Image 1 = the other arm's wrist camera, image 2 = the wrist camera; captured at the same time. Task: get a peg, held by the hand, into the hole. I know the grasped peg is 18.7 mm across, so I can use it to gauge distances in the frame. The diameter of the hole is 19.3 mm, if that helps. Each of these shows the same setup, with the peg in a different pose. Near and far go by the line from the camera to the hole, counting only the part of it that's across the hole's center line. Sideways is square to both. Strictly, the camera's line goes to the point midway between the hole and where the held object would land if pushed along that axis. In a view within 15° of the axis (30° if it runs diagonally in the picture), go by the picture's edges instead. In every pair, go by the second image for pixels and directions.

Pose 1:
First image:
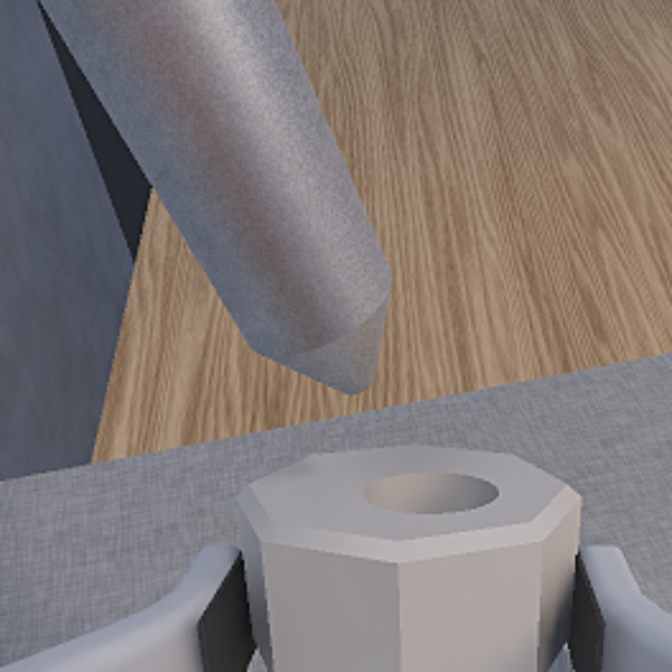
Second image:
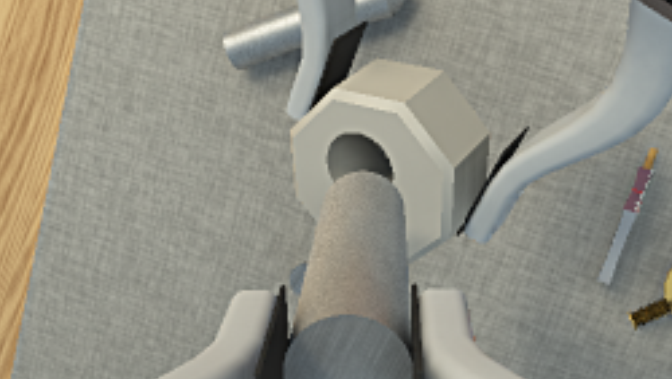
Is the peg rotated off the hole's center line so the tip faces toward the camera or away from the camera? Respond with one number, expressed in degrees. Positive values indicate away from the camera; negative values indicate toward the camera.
+29
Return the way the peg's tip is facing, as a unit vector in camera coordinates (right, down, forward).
[0.01, -0.46, 0.89]

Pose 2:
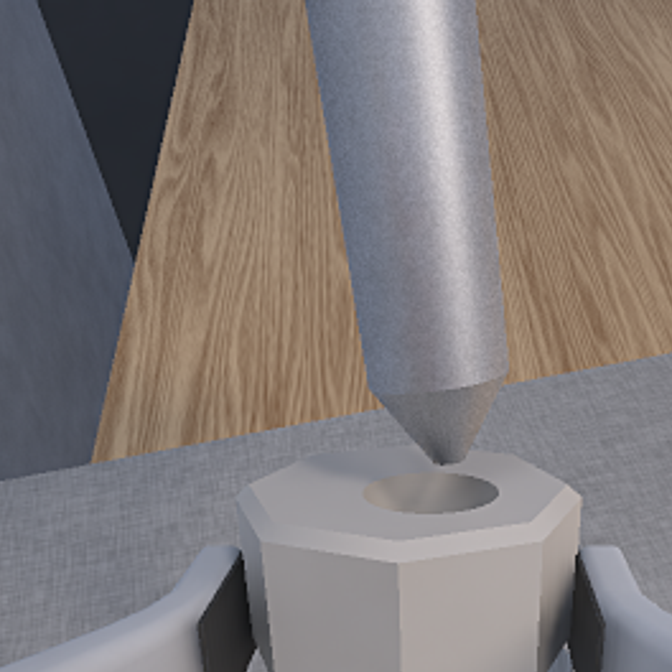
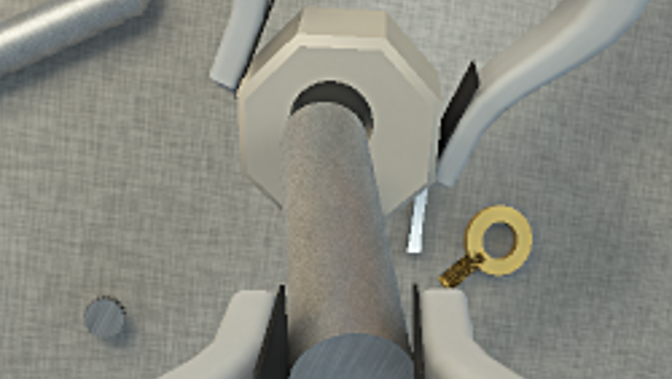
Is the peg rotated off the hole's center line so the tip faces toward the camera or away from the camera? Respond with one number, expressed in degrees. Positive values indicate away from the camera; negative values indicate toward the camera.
-2
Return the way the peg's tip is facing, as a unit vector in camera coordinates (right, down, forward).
[-0.10, -0.64, 0.76]

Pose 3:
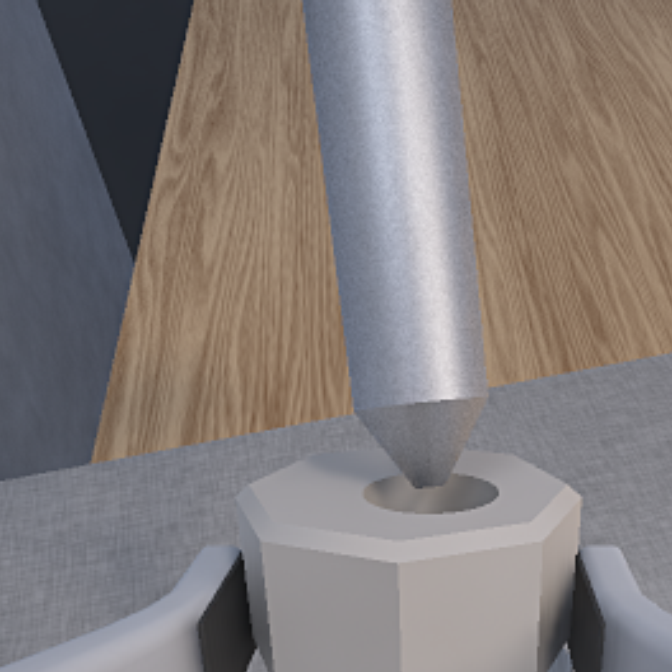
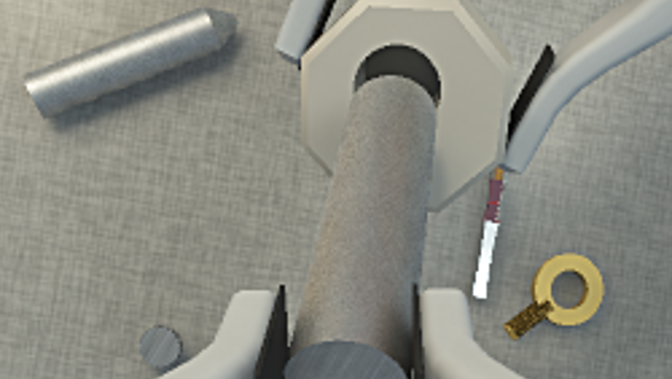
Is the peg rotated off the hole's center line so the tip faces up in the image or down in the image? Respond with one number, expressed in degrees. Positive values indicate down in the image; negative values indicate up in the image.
-15
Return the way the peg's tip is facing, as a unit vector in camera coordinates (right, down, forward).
[0.10, -0.70, 0.70]

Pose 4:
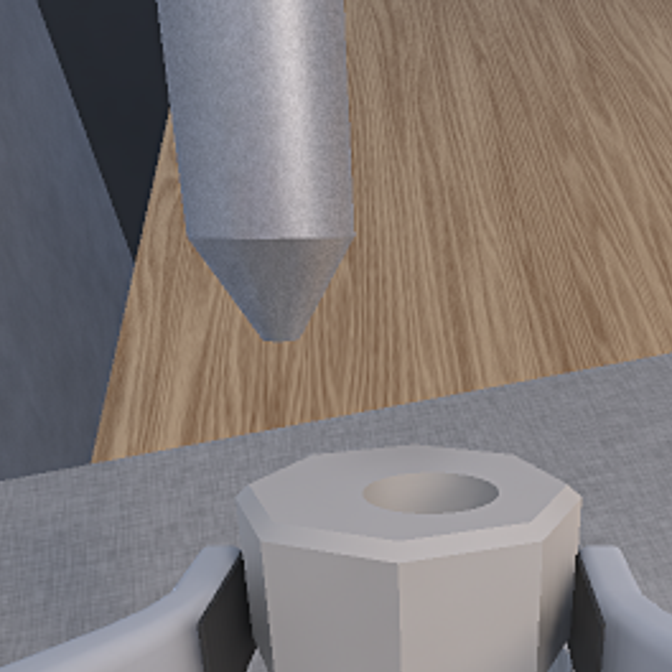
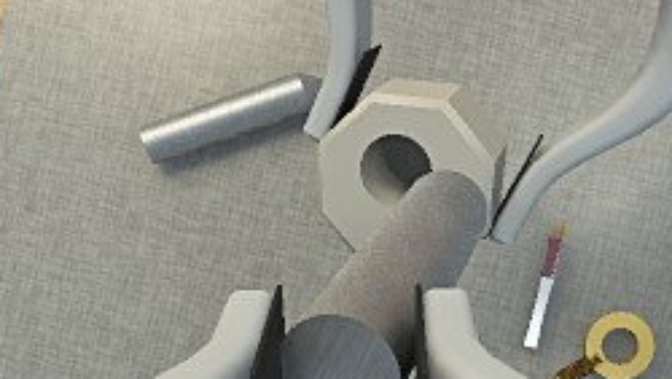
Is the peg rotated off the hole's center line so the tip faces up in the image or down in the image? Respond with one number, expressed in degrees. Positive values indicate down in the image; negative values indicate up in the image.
0
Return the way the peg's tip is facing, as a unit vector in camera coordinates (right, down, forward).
[0.26, -0.45, 0.85]

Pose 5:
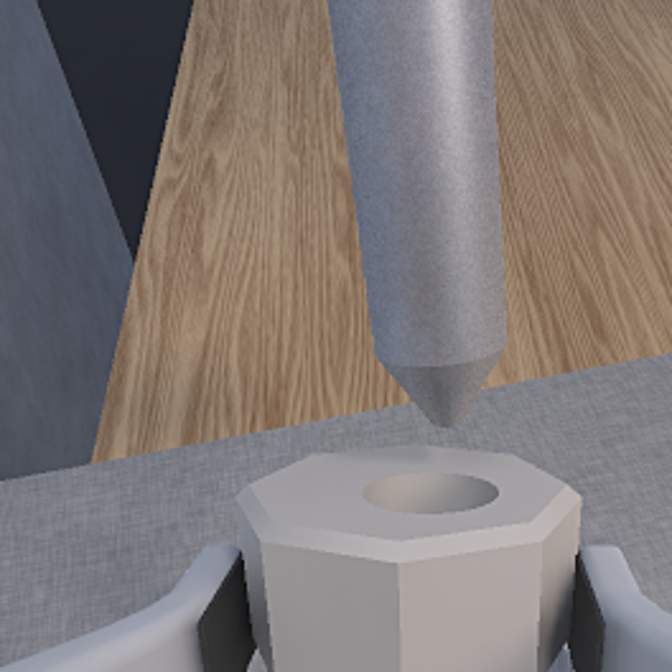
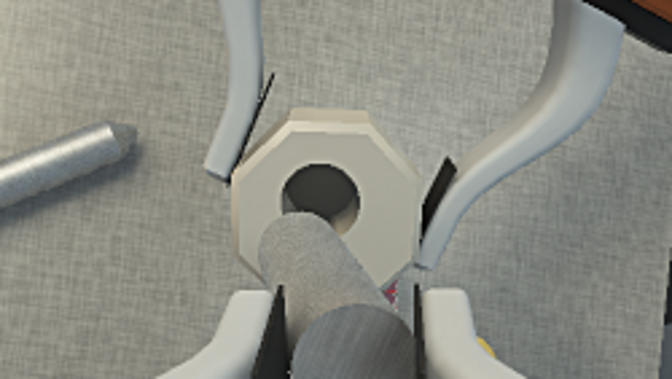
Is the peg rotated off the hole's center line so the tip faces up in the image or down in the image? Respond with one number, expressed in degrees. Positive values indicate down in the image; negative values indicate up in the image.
+5
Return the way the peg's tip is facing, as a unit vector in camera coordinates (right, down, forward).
[-0.18, -0.33, 0.92]

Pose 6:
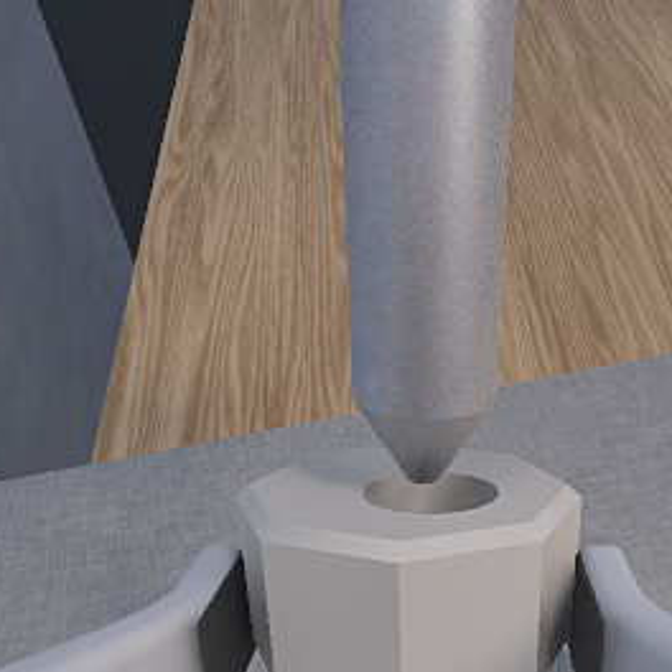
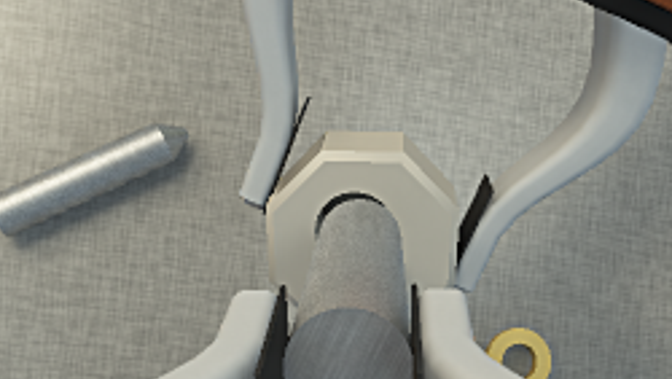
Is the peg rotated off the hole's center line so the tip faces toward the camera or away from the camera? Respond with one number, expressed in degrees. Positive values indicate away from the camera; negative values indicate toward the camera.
+5
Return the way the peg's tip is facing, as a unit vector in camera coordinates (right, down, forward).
[0.00, -0.38, 0.93]
